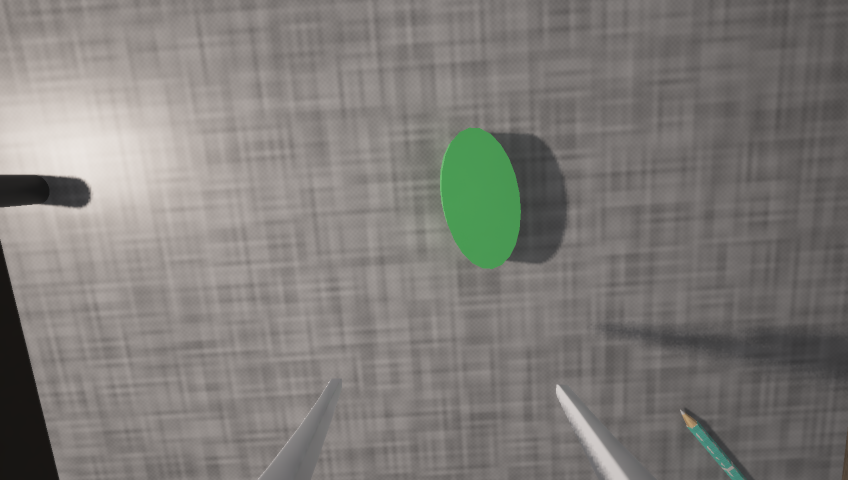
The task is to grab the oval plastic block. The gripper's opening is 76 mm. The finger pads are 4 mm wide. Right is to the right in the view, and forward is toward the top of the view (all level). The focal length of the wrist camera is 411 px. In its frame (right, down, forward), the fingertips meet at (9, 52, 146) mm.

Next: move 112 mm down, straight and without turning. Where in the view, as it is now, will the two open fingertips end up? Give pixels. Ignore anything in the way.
(378, 291) and (500, 294)

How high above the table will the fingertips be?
-7 mm

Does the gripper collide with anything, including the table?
Yes

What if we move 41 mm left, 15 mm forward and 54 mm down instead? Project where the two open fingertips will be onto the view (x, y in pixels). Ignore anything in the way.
(277, 296) and (436, 301)

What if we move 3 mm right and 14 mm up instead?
(342, 405) and (579, 411)
